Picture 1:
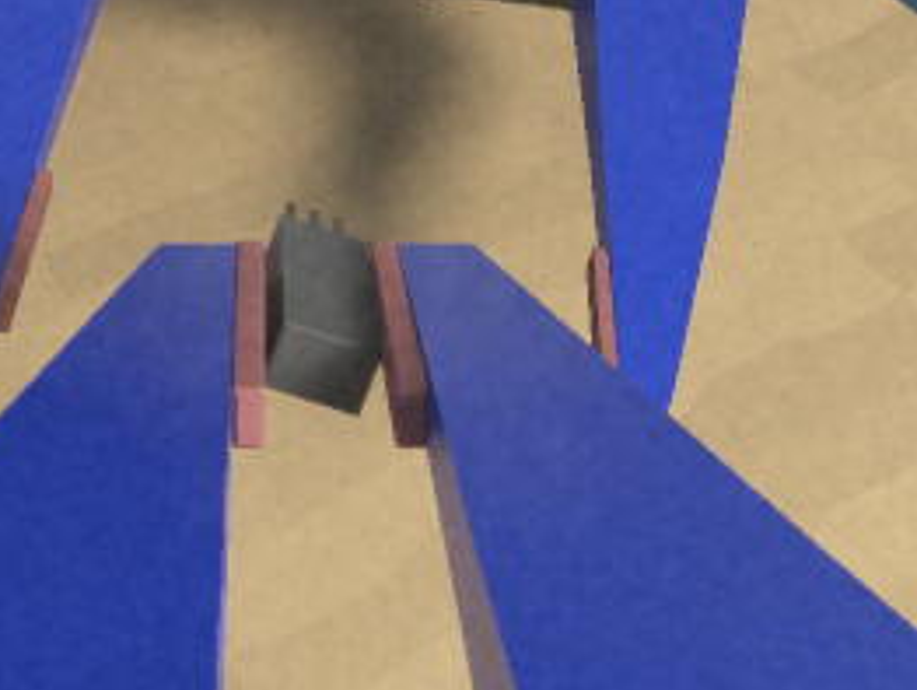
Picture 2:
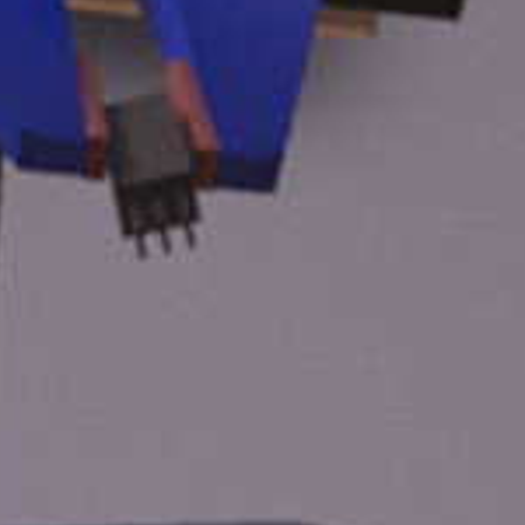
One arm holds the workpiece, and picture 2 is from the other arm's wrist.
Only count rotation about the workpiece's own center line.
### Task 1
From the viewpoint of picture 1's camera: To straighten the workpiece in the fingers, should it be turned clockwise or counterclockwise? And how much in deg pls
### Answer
Counterclockwise, 19 deg
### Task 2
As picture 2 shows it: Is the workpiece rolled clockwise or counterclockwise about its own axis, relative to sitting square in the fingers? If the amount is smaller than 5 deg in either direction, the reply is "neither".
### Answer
Counterclockwise
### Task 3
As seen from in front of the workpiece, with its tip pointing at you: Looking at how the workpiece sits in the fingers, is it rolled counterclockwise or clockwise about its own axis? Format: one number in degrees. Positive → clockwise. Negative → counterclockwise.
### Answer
-19
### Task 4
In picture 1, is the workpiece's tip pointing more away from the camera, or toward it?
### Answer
Away
